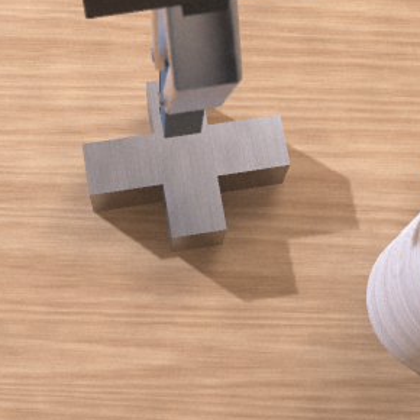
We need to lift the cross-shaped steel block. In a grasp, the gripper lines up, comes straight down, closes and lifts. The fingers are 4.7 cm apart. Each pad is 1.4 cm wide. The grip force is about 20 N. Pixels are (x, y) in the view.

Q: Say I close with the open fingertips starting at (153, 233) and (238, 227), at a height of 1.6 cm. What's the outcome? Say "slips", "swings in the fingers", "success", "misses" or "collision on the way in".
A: swings in the fingers
